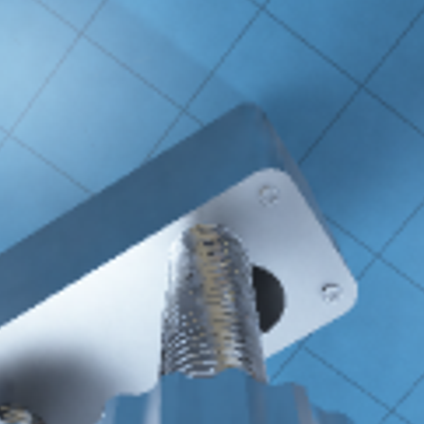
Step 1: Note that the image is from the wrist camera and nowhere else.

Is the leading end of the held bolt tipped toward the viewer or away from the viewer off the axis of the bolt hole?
Toward
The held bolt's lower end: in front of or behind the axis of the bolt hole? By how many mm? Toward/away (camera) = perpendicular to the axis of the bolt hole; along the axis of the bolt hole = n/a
In front, 14.1 mm
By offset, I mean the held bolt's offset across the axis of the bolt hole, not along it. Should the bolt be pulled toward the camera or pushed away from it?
pushed
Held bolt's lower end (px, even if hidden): (208, 259)
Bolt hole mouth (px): (246, 301)
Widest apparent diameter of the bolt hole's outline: 78 px
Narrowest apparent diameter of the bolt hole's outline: 73 px
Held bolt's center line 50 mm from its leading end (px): (212, 381)
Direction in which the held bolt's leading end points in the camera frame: [0.02, -0.27, 0.96]
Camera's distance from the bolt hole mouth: 19.7 cm
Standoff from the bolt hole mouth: 12.3 mm
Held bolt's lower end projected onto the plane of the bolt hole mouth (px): (207, 240)
